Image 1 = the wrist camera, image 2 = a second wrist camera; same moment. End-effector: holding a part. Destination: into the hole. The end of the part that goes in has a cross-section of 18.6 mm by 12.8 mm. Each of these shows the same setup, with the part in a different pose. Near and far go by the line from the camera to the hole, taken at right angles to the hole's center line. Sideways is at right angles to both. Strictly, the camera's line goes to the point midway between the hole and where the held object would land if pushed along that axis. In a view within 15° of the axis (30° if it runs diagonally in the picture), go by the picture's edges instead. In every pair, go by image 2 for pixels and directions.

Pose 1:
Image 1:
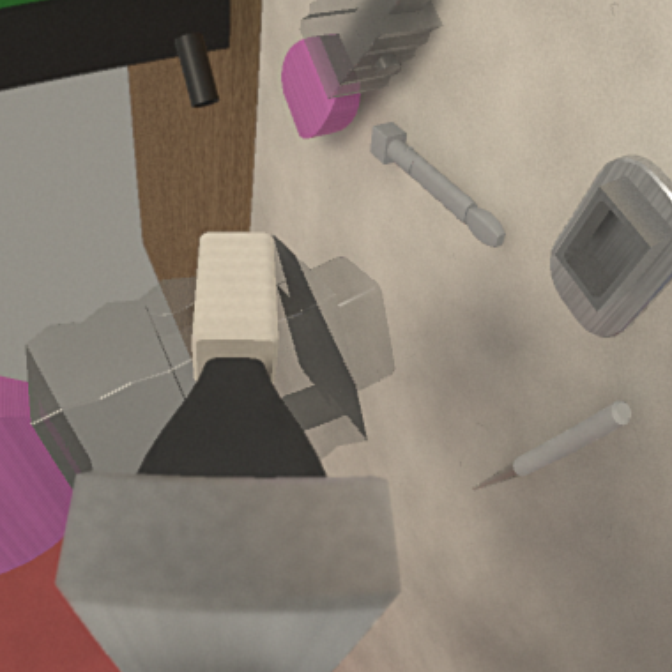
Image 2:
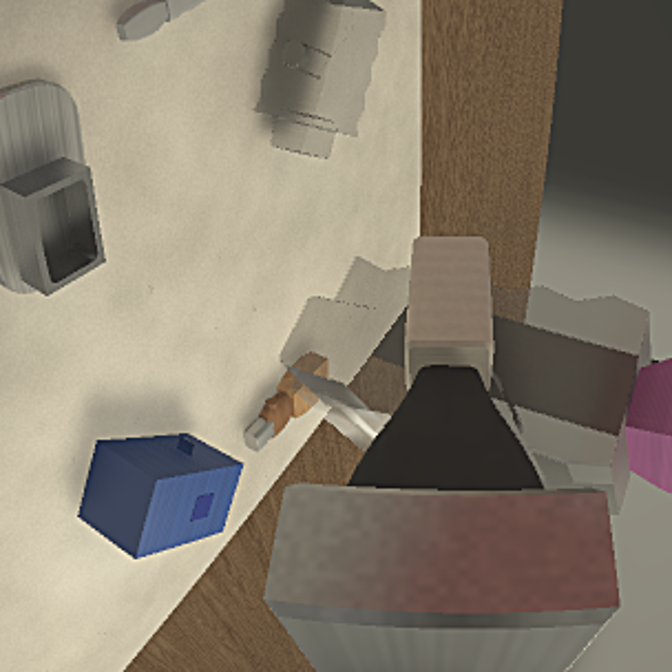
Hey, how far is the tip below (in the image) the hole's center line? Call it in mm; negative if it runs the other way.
1.4
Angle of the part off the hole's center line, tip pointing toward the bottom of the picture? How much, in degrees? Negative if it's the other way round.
5
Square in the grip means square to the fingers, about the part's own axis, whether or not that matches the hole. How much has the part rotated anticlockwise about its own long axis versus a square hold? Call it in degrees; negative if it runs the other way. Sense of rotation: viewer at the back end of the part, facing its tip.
17

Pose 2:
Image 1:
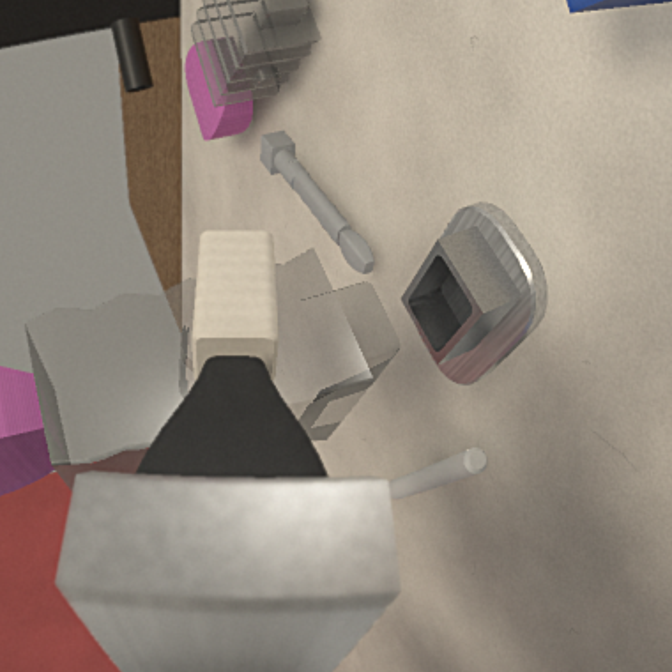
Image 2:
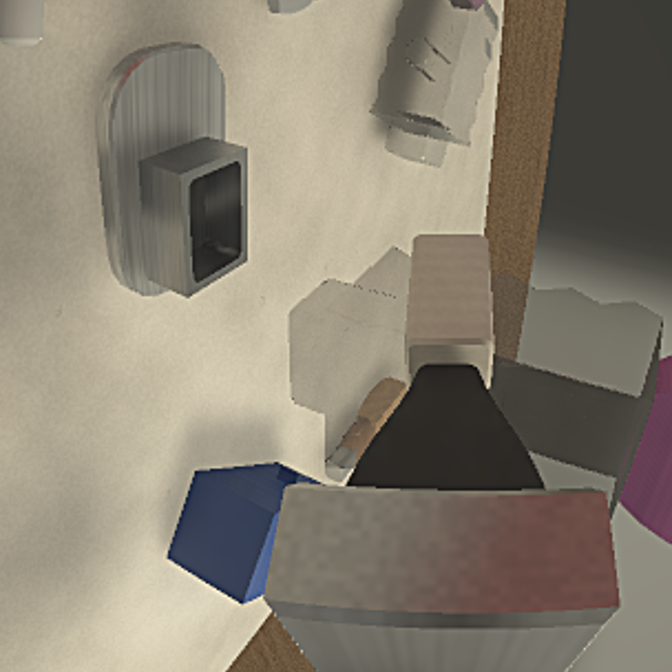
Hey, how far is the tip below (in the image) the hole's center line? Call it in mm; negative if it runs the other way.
13.3
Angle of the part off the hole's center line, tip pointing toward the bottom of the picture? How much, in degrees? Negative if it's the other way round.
3
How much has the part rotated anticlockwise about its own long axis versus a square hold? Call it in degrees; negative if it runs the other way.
-16

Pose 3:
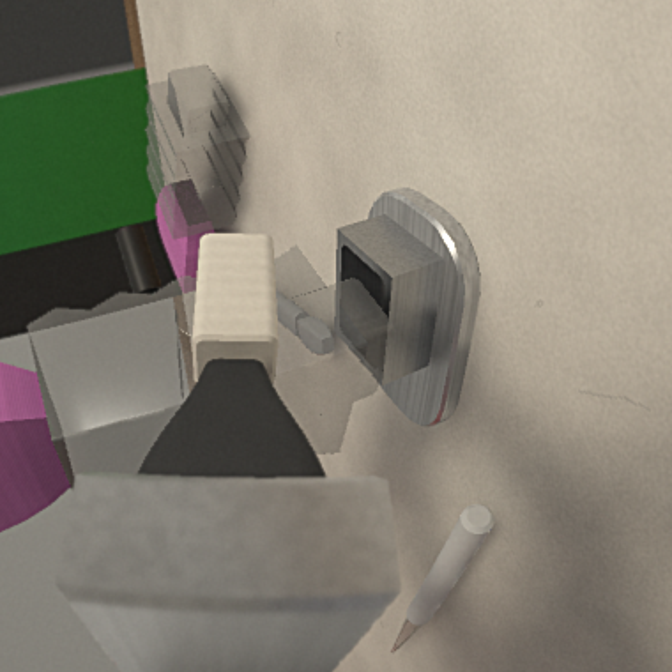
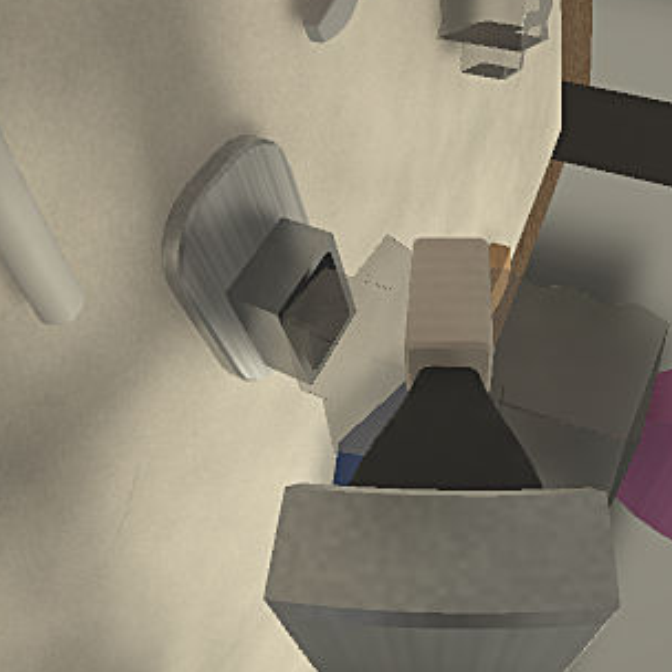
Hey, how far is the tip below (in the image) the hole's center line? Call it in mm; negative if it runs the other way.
3.2
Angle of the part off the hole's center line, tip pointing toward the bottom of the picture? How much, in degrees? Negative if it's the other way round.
0
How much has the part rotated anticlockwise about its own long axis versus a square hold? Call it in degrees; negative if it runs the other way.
0
